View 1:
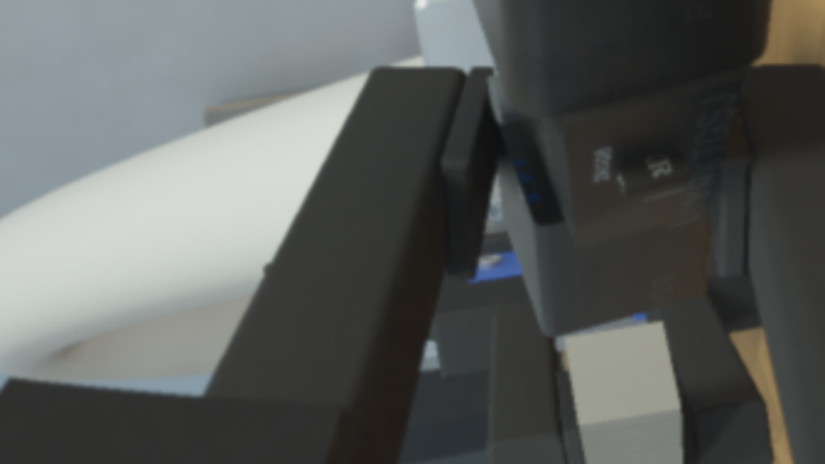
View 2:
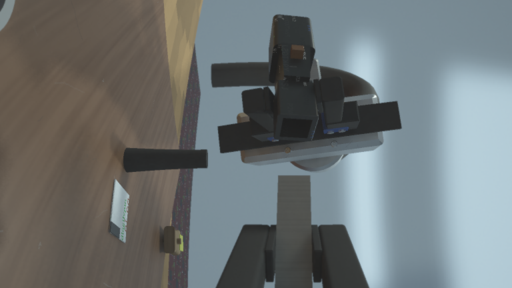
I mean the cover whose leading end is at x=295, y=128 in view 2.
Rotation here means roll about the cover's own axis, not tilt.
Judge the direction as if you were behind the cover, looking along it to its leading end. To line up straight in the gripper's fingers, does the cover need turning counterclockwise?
no
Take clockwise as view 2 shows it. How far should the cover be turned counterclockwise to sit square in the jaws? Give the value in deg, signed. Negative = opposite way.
18
